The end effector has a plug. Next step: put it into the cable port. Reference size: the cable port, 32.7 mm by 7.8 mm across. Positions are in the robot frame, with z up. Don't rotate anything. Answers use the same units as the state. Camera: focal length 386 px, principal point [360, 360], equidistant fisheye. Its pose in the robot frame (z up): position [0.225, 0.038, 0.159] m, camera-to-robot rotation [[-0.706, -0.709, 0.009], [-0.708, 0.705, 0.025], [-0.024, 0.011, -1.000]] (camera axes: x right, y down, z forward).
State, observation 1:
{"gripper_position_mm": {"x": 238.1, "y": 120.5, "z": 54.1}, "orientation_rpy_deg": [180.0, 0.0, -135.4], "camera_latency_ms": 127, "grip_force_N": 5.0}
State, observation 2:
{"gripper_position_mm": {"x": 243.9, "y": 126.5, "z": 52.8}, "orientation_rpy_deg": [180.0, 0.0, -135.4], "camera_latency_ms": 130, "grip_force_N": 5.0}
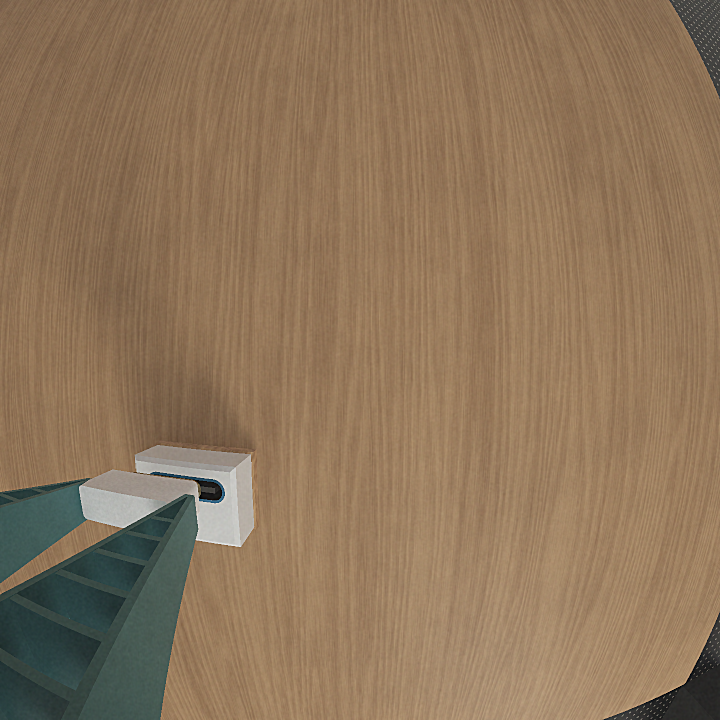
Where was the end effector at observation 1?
{"x": 238.1, "y": 120.5, "z": 54.1}
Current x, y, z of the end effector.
{"x": 243.9, "y": 126.5, "z": 52.8}
